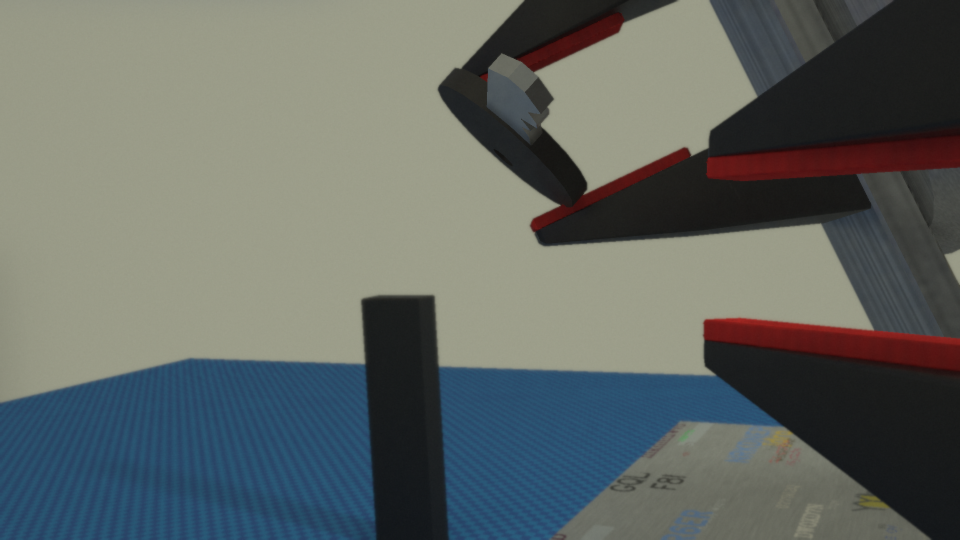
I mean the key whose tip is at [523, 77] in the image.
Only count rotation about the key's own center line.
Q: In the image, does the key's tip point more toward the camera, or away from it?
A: Toward
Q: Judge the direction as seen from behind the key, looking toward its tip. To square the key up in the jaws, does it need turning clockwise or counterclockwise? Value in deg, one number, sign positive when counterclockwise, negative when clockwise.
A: 23
